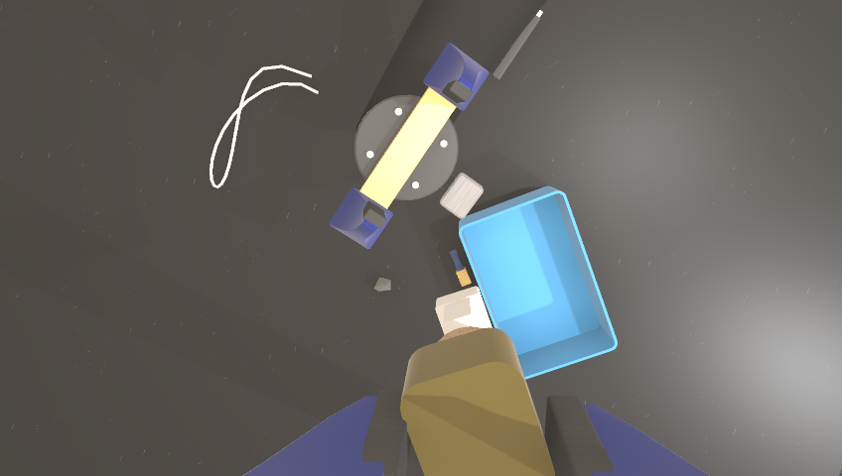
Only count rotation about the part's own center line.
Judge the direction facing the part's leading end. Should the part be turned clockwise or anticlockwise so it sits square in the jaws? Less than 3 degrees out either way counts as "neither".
Anticlockwise
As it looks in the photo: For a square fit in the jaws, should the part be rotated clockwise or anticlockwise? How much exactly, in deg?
Clockwise, 20 degrees
